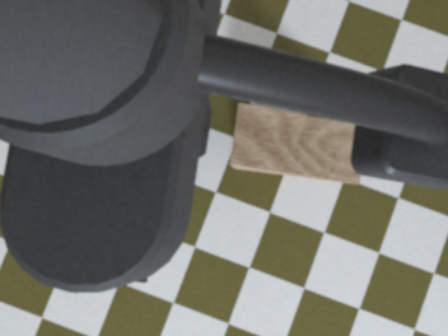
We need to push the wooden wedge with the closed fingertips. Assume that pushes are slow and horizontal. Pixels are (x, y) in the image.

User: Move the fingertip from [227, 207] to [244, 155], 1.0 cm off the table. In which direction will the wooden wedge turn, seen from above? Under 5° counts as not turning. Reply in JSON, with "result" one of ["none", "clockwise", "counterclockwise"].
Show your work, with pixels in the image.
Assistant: In the image, it goes mostly up.
The center of mass is at [283, 143].
The push's line passes left of the center of mass.
Pushing up, left of the center of mass, turns it clockwise.
Answer: {"result": "clockwise"}
